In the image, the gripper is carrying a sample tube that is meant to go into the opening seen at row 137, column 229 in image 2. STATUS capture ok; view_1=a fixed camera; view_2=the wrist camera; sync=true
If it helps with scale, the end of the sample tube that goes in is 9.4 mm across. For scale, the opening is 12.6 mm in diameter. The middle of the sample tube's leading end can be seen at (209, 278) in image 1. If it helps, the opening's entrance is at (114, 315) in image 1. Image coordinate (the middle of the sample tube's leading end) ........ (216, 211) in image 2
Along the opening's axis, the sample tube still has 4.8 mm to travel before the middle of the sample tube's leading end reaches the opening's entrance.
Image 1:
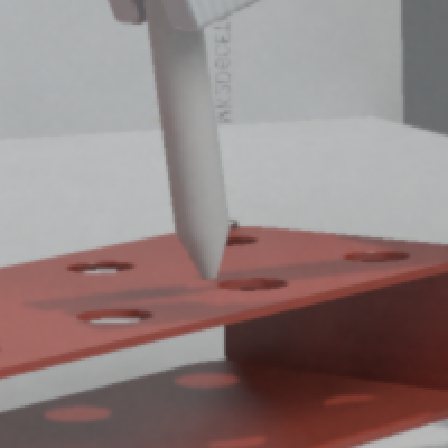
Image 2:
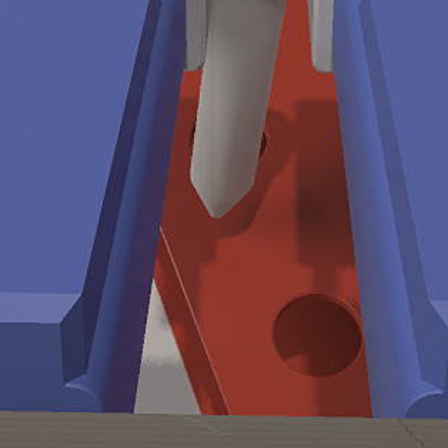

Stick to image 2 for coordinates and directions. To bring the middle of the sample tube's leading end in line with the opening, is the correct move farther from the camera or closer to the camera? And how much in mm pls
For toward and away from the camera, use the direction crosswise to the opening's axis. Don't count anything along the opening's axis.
Farther, 17.4 mm
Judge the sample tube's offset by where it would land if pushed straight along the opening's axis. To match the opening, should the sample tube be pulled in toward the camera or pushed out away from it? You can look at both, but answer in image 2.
Pushed out
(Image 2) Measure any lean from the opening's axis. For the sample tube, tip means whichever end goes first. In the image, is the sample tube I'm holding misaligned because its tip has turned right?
No
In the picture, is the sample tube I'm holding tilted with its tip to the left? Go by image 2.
Yes
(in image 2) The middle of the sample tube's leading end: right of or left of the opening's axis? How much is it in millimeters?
Left, 2.1 mm
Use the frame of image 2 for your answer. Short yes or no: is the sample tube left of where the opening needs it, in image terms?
Yes
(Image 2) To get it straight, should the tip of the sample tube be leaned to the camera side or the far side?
Lean it 3° to the far side.
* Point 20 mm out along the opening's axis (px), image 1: (111, 198)
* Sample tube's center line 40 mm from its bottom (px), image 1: (178, 45)
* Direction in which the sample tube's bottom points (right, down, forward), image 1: [0.14, 0.99, 0.04]
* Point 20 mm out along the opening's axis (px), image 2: (228, 55)
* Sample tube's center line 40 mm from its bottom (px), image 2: (246, 15)
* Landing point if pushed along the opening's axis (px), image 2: (217, 229)
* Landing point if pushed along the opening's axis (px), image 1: (210, 306)
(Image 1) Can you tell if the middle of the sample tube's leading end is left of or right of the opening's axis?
Right
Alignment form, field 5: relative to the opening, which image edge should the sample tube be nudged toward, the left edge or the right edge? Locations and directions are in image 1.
Left edge
